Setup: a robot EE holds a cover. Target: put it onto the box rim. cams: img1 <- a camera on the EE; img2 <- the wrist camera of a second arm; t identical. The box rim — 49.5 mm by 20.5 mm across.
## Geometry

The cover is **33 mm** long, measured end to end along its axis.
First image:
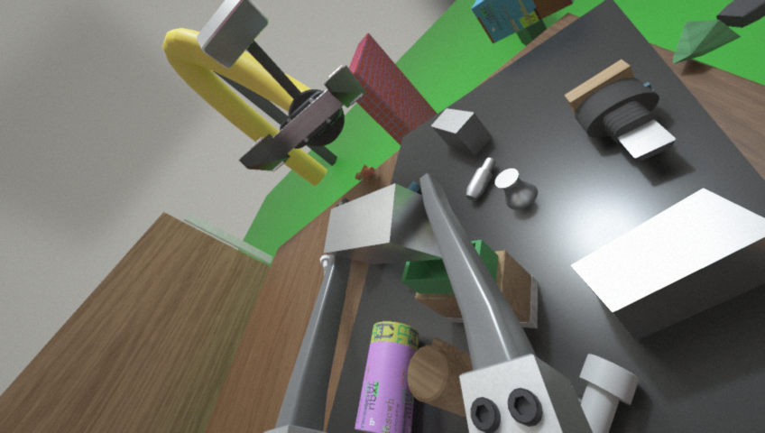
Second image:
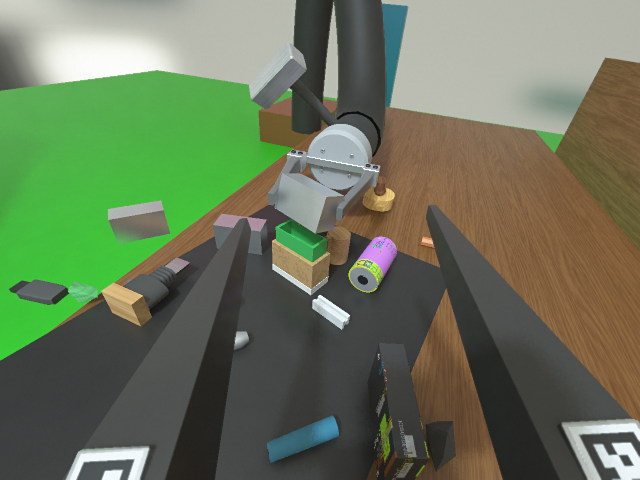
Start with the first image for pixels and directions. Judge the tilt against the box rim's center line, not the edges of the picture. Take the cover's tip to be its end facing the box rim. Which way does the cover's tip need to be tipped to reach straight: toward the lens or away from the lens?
Toward the lens, by 8°.
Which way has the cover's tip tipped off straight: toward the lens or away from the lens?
Away from the lens, by 8°.
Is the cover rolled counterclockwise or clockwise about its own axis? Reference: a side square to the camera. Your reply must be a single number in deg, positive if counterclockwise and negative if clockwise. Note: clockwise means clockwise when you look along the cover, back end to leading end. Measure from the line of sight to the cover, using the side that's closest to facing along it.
18
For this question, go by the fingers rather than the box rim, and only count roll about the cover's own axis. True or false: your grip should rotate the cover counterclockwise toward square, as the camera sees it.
True
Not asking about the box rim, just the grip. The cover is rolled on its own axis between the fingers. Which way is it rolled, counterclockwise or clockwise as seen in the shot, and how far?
Clockwise, 25°
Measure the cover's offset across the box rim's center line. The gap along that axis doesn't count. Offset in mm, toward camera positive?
-6.9 mm
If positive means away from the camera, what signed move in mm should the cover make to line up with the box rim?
-6.9 mm
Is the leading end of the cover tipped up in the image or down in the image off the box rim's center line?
up
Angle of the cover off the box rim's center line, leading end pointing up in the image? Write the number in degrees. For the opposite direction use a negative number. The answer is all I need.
15
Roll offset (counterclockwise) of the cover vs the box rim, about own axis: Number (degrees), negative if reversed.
-3
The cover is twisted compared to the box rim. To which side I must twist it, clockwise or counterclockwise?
Counterclockwise
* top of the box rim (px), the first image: (437, 262)
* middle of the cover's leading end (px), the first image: (407, 239)
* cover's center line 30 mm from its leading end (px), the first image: (360, 224)
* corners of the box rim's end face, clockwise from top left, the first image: (409, 251), (481, 239), (476, 277), (400, 282)
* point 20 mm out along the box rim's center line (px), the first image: (414, 244)
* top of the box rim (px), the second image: (301, 232)
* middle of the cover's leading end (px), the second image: (303, 218)
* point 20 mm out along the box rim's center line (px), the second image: (301, 215)
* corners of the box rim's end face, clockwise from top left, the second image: (275, 226), (290, 219), (327, 239), (313, 248)
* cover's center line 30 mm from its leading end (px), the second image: (311, 187)
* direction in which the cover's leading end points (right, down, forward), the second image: [-0.29, 0.87, 0.39]
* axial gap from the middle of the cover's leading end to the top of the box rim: 20.6 mm
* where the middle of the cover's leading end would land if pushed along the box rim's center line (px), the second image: (302, 237)
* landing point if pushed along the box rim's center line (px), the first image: (431, 257)
